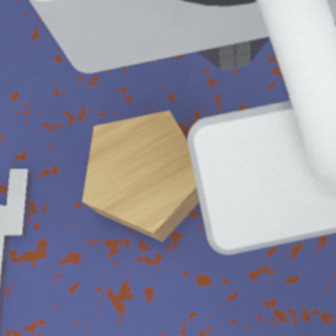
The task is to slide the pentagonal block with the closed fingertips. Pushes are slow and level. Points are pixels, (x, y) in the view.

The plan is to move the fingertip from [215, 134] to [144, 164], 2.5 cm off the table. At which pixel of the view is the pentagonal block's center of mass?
[146, 176]

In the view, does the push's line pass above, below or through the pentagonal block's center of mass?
Above it

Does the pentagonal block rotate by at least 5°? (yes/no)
yes
